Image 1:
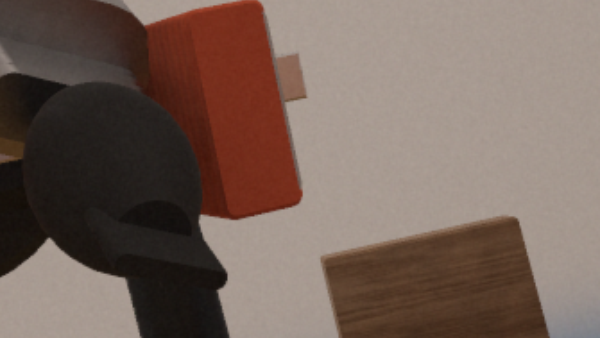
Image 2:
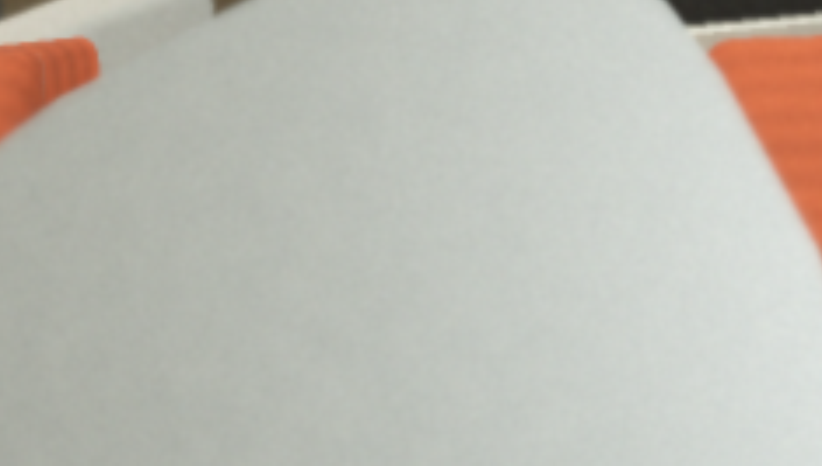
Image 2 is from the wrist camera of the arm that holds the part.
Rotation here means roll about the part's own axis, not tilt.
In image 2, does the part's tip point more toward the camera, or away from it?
away
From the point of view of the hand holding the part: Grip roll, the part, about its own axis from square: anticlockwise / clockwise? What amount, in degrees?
anticlockwise, 26°
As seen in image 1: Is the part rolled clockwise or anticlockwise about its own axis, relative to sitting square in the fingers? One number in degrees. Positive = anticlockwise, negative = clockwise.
-26
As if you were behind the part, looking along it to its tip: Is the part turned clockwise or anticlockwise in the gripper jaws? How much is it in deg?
anticlockwise, 26°
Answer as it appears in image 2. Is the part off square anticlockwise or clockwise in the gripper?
anticlockwise
